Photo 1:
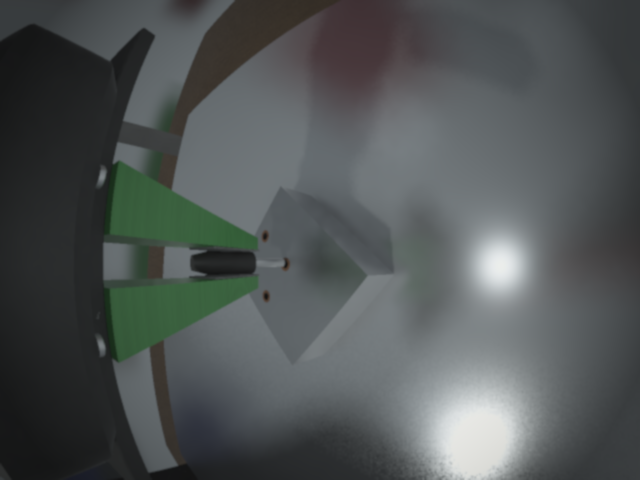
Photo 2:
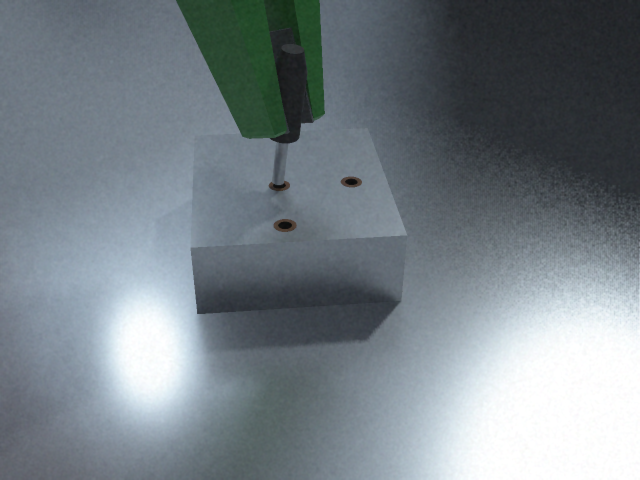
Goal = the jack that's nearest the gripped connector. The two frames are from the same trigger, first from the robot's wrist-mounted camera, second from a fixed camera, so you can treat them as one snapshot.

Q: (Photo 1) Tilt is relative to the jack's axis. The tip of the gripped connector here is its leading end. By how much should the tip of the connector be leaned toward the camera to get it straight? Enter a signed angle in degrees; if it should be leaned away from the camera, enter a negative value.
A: -7°
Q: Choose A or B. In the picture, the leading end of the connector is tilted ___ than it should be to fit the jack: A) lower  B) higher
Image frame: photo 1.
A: B
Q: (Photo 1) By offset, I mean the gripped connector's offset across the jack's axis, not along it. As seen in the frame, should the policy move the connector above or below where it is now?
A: Below
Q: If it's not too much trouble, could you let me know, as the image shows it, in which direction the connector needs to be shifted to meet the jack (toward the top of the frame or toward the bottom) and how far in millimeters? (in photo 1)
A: Toward the bottom of the frame, 0.8 mm
